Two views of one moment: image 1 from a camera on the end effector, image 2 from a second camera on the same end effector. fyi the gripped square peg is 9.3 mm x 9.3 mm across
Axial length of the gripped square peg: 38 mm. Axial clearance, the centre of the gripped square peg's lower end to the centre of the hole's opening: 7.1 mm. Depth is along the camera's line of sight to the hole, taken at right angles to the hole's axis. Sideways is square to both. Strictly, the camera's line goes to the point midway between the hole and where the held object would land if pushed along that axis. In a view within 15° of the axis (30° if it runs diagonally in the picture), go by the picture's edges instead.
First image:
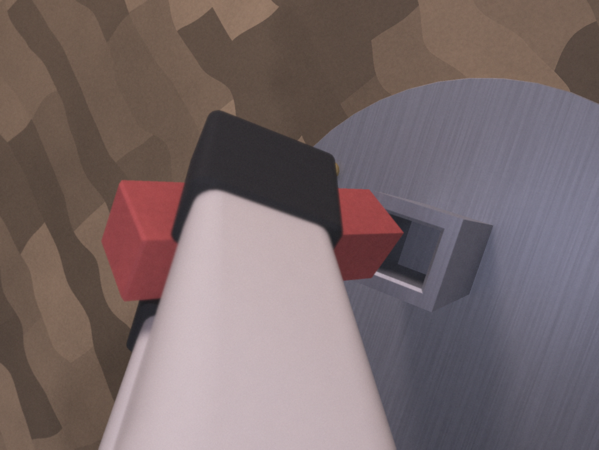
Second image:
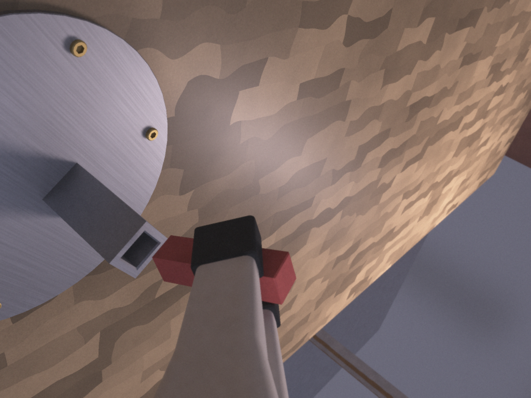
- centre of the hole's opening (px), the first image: [401, 249]
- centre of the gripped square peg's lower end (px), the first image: [372, 233]
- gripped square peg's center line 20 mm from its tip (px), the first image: [259, 236]
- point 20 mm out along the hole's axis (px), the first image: [357, 251]
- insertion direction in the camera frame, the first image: [0.44, 0.03, 0.90]
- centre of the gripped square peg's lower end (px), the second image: [166, 258]
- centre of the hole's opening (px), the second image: [140, 250]
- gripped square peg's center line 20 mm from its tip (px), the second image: [225, 267]
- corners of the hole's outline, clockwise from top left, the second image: [144, 232], [159, 243], [137, 268], [121, 258]
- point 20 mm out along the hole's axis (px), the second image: [187, 292]
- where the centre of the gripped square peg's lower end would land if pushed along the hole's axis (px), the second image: [150, 244]
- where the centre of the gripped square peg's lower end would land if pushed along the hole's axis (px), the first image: [386, 234]
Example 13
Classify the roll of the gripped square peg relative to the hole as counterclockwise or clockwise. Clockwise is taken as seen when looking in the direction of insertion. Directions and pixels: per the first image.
clockwise
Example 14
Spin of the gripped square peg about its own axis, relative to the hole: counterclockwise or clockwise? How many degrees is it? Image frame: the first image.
25.3° clockwise
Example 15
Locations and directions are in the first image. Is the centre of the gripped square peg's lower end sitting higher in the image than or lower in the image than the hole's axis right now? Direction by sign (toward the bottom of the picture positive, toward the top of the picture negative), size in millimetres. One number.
-2
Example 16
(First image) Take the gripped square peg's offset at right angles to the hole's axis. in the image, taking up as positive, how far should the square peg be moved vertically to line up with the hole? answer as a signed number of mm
-2 mm
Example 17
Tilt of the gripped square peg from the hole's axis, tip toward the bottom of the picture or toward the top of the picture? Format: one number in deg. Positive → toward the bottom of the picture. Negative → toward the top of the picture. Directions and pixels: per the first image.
-1.8
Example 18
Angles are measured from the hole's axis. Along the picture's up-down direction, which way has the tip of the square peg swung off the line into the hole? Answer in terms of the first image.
Upward
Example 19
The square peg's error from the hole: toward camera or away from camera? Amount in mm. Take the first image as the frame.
Away from camera, 2 mm.
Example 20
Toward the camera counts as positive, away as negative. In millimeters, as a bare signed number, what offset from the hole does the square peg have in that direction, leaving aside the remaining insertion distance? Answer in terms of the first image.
-2
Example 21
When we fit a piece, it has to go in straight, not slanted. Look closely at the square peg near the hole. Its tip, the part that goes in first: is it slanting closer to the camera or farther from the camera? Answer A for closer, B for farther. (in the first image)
A
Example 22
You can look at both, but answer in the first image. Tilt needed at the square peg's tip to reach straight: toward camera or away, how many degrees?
Away, 26.5°
